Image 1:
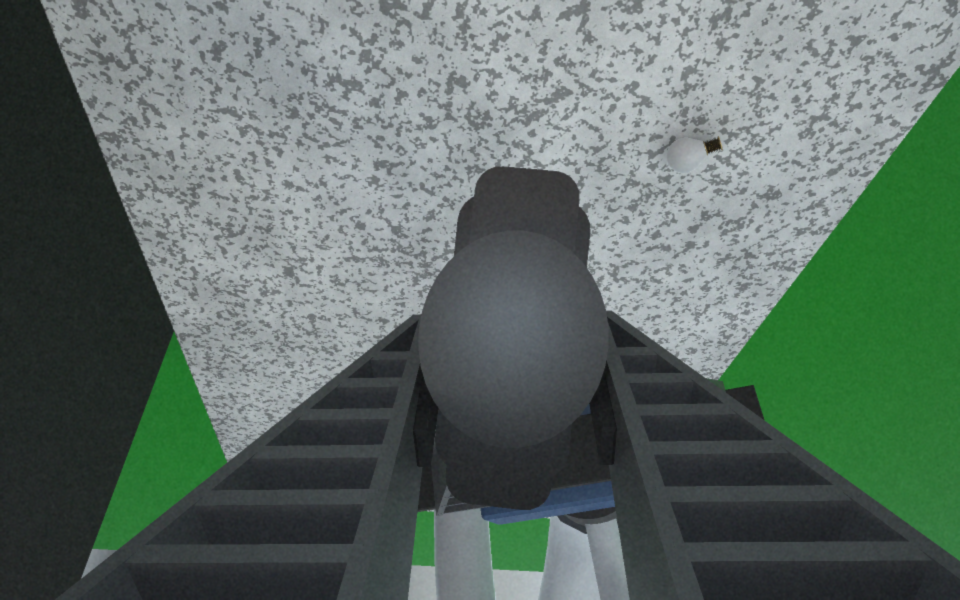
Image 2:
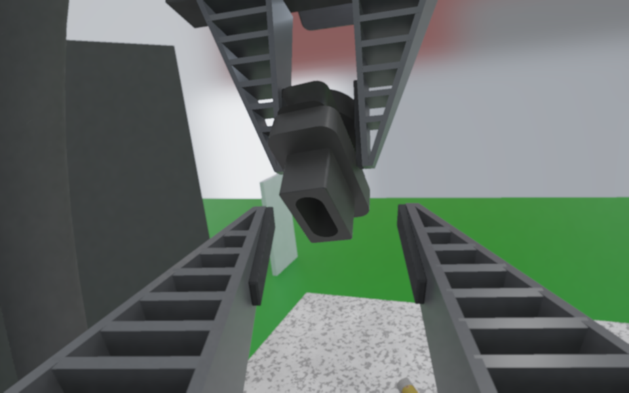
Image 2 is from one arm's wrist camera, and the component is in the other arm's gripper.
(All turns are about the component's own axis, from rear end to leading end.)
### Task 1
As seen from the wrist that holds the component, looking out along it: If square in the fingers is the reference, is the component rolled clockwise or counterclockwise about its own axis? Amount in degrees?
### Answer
7° clockwise
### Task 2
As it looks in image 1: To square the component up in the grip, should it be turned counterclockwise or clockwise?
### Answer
counterclockwise
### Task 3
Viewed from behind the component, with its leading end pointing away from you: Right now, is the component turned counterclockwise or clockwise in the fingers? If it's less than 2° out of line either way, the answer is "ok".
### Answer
clockwise
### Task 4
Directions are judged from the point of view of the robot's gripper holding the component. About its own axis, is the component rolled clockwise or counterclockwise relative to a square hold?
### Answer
clockwise
